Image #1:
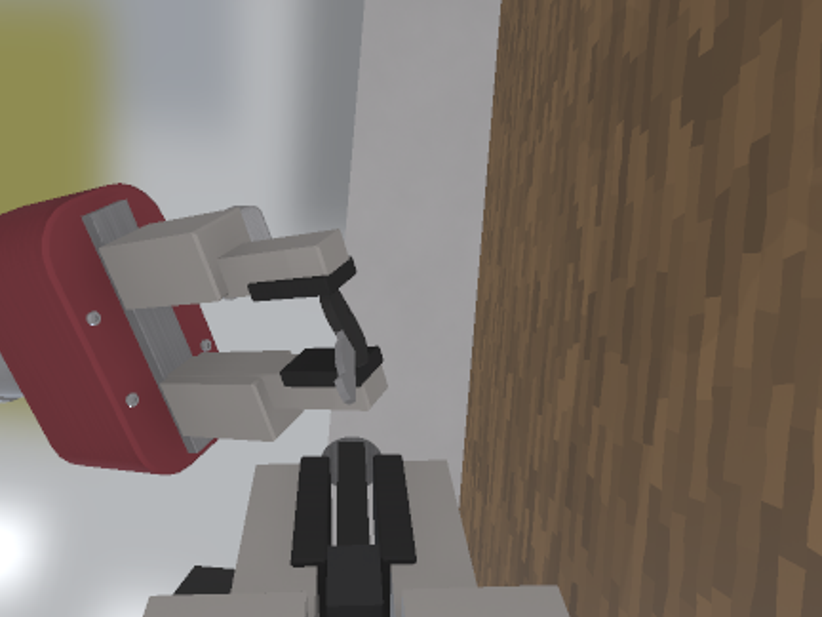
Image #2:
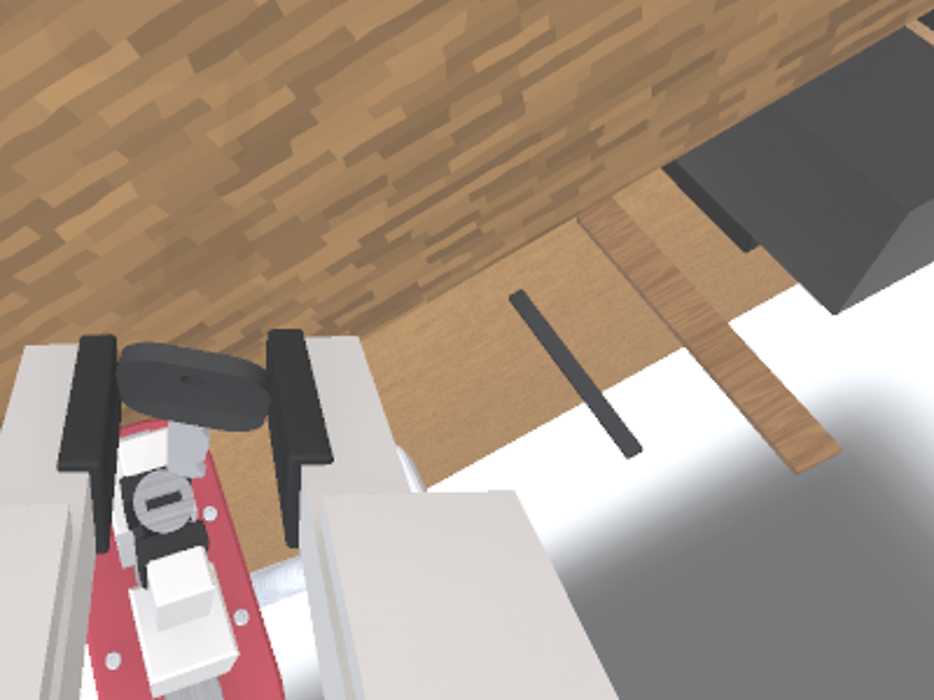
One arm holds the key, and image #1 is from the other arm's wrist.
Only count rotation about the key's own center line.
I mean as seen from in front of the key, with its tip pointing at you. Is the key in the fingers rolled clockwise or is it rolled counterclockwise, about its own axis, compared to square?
counterclockwise
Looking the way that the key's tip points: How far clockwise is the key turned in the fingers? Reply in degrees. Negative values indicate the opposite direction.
11.8
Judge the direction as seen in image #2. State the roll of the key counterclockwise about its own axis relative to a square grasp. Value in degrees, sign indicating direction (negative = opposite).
-11.8
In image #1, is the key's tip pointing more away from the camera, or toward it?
toward
